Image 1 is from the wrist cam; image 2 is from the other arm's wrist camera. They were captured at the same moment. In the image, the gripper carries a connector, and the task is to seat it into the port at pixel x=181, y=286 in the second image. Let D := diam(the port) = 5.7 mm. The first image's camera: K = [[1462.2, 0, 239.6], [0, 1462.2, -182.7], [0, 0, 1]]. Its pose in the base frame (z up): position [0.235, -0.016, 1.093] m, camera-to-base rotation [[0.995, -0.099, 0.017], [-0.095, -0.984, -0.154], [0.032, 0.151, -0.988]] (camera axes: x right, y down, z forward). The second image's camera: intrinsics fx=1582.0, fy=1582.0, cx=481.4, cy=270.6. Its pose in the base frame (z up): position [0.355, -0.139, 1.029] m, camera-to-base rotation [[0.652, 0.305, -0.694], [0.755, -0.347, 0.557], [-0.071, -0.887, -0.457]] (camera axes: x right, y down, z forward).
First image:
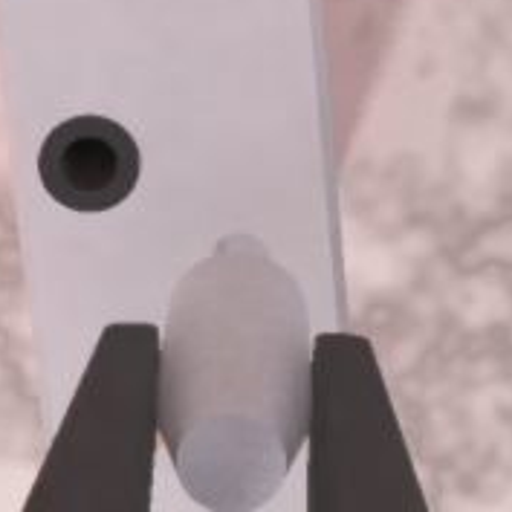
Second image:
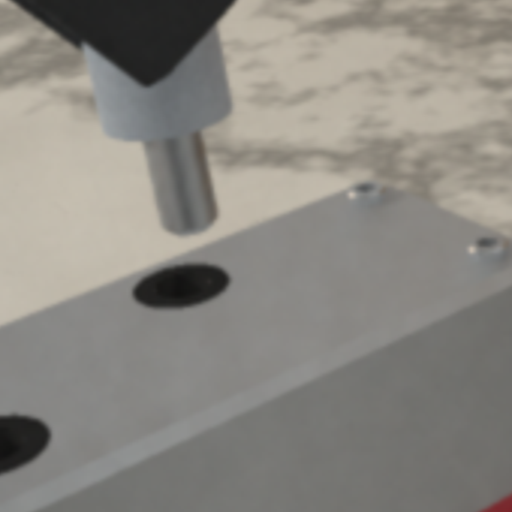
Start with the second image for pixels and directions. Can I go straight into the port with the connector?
No. Swing the connector's tail end 2° right and 2° to the near side, pivoting on its tip. Move the connector 1.9 mm left and 14.9 mm to the far side. Then push it straight in.
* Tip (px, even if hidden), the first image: [240, 256]
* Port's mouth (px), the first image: [89, 164]
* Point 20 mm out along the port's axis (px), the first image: [73, 253]
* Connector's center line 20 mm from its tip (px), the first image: [235, 376]
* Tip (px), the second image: [191, 227]
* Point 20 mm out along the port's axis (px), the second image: [150, 109]
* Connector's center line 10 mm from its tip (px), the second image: [170, 127]
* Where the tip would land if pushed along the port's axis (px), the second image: [212, 349]
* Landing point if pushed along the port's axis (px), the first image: [236, 197]

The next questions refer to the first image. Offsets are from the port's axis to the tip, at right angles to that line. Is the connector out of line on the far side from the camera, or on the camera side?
On the far side from the camera, 2.9 mm.

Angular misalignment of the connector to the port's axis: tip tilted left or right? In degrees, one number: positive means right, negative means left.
+3
